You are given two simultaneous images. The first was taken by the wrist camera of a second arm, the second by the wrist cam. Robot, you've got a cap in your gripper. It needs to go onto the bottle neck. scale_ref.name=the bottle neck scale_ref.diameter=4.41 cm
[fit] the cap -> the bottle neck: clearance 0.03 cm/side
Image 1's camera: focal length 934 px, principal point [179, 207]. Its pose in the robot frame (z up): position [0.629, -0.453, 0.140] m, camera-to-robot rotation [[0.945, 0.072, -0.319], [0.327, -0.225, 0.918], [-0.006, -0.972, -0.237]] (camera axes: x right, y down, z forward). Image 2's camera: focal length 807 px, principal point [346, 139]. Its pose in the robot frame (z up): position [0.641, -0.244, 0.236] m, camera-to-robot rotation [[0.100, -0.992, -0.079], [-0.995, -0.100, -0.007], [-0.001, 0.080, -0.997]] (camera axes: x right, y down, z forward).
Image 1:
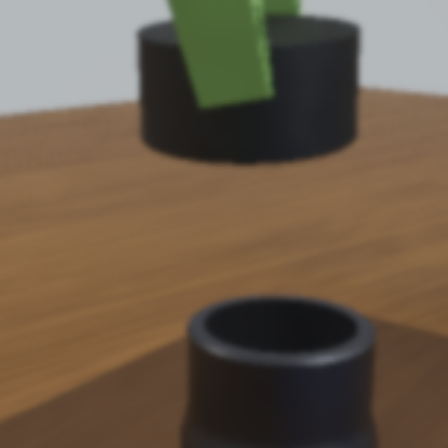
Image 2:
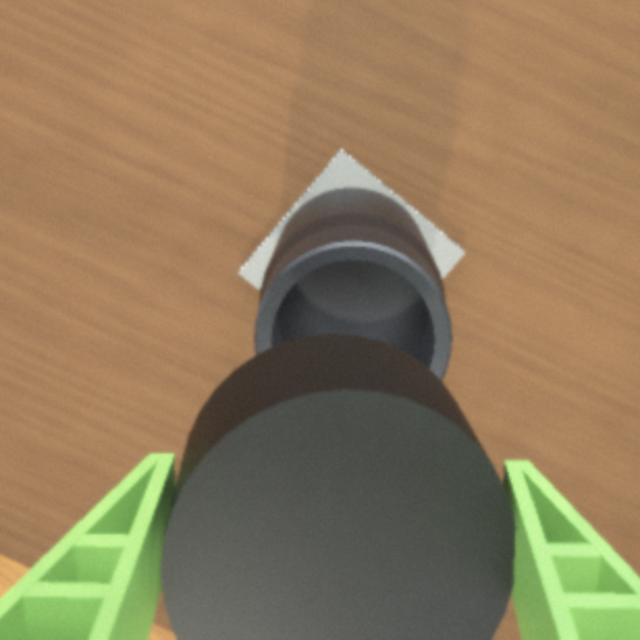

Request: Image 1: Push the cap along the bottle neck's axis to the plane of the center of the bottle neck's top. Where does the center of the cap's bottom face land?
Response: [246, 315]
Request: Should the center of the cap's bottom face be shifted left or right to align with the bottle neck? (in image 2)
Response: Right
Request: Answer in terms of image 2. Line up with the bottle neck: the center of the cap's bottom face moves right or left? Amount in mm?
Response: Right, 4.1 mm
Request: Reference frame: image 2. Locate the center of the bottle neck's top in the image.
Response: [353, 340]
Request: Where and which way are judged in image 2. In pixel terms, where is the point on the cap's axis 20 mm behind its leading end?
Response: [340, 545]
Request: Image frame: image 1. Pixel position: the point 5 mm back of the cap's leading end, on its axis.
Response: [248, 113]
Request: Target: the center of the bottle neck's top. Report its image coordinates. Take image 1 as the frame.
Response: [280, 324]
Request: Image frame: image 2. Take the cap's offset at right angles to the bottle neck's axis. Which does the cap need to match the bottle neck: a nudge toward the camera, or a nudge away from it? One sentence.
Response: It needs a nudge toward the camera.
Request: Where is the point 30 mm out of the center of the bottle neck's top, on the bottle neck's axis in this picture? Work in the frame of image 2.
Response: [354, 393]
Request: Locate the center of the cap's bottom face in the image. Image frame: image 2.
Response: [329, 476]
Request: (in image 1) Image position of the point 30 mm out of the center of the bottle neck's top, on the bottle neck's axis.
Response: [283, 198]
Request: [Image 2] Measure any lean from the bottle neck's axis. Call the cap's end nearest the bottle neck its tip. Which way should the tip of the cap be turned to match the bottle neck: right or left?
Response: Right
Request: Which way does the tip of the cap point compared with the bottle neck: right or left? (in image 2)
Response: Left
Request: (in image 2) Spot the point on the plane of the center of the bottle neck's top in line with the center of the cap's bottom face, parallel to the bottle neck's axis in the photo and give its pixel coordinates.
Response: [334, 379]
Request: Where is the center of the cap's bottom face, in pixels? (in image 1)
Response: [248, 135]
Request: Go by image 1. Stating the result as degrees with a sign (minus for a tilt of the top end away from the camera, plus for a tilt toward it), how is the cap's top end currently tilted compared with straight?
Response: +5.5°
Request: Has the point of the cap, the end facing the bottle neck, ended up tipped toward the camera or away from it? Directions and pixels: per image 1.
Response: Away from it
